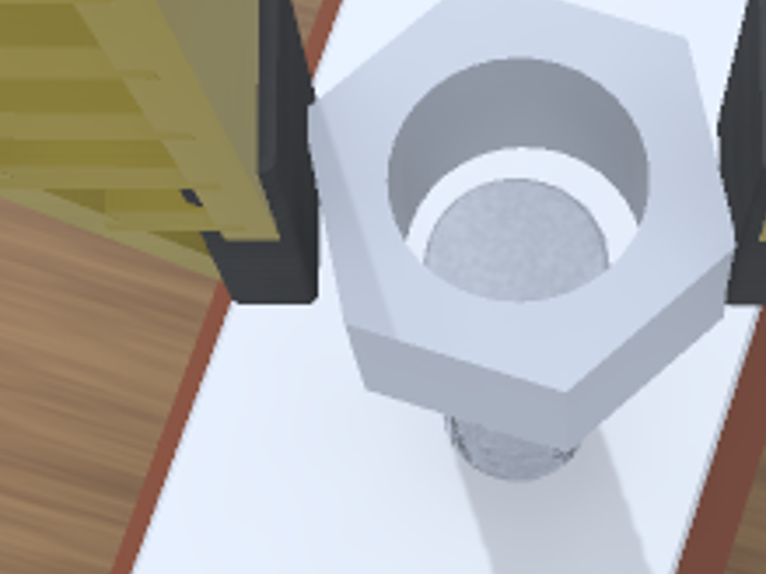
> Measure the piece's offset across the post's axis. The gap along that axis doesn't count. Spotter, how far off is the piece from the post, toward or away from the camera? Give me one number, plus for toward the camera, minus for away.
+7 mm

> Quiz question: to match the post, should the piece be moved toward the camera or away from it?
Away from it

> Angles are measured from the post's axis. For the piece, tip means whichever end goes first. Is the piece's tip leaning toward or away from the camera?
It's leaning toward the camera.

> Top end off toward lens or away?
away
